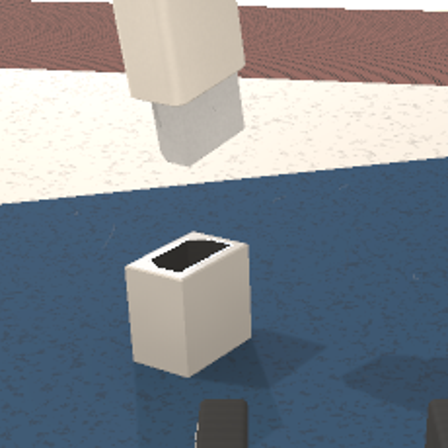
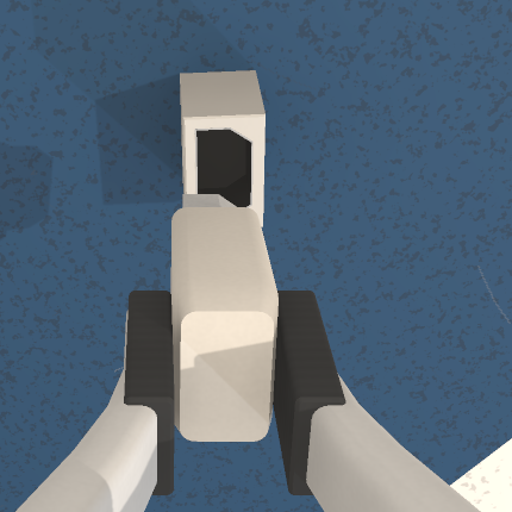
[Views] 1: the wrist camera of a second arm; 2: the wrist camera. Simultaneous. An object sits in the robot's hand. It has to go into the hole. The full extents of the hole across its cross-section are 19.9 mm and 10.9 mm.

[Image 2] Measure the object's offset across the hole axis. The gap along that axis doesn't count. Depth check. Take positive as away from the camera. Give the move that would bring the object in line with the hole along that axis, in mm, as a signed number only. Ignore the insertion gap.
-1.1
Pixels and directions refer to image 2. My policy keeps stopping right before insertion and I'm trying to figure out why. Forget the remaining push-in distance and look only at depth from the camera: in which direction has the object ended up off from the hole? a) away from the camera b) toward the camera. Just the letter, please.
a
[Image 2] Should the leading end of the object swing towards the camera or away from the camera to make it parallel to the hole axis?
towards
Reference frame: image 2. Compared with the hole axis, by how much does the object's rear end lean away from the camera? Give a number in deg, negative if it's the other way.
-10
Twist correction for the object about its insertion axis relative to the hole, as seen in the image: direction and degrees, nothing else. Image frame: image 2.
counterclockwise 2°
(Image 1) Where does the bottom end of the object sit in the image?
(199, 144)
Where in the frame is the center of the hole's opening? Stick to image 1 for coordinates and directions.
(187, 254)
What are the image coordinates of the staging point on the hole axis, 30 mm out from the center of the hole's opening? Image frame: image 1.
(179, 122)
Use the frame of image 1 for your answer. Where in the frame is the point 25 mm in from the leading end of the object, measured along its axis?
(180, 29)
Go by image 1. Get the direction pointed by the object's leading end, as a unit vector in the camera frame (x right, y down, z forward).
[0.12, 0.76, 0.64]
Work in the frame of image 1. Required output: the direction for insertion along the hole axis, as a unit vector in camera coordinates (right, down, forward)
[0.03, 0.85, 0.52]
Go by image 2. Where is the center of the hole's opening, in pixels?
(224, 174)
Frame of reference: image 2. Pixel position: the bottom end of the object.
(210, 244)
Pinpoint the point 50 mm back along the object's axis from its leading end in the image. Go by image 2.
(224, 365)
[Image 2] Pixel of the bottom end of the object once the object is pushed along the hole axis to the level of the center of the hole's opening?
(204, 182)
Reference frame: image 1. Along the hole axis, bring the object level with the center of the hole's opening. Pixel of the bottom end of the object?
(205, 255)
